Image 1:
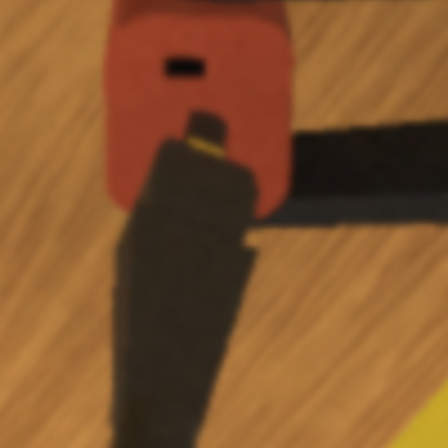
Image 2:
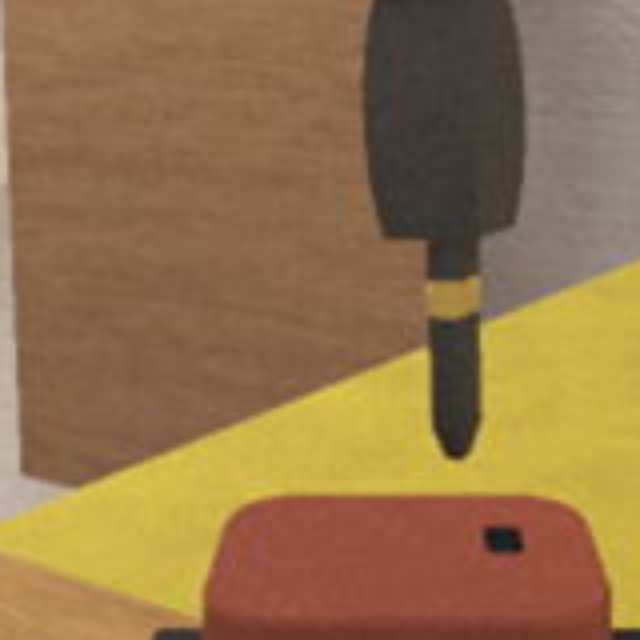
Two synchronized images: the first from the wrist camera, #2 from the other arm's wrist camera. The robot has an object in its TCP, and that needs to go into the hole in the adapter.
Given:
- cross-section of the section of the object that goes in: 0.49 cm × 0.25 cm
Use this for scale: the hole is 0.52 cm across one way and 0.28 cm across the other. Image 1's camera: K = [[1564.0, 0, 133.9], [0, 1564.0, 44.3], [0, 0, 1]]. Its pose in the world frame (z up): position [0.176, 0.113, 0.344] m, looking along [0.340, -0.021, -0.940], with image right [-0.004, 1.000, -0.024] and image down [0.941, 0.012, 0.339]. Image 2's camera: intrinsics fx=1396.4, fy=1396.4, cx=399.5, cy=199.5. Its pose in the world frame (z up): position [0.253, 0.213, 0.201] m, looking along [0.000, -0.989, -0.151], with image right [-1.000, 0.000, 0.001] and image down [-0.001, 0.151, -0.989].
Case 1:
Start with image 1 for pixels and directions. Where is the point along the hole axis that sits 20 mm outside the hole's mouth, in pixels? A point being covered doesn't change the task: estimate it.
(184, 130)
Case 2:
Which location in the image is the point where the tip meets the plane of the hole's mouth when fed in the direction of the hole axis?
(207, 93)
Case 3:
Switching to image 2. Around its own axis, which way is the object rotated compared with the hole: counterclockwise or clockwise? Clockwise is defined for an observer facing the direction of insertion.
Clockwise
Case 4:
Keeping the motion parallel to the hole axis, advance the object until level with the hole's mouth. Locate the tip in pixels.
(458, 555)
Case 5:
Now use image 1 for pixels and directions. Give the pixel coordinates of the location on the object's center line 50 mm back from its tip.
(170, 341)
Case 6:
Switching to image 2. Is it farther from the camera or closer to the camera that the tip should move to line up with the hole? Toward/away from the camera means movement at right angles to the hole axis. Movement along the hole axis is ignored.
Farther
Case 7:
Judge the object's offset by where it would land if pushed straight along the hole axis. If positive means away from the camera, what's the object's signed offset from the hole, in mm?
-3.2 mm
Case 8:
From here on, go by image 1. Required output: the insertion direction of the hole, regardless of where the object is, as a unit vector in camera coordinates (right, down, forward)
[0.03, -0.34, 0.94]
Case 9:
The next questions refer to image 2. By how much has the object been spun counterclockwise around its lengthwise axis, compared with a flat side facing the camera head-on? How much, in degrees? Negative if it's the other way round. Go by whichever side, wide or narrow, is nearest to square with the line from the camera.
-18.5
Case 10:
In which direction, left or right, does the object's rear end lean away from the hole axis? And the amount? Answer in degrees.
Left, 2.2°
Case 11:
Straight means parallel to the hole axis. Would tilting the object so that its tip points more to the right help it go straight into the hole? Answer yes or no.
no
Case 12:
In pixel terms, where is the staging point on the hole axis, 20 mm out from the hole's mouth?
(506, 273)
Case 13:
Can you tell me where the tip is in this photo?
(458, 456)
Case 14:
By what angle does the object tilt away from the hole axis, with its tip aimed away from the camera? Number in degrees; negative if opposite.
-4.5
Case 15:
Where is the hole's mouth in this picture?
(503, 539)
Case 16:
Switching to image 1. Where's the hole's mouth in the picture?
(184, 67)
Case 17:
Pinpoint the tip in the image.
(208, 116)
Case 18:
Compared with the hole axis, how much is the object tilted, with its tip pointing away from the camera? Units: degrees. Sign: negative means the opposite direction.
-1.8
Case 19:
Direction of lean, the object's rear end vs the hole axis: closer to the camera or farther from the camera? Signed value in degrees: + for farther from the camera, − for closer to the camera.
1.8
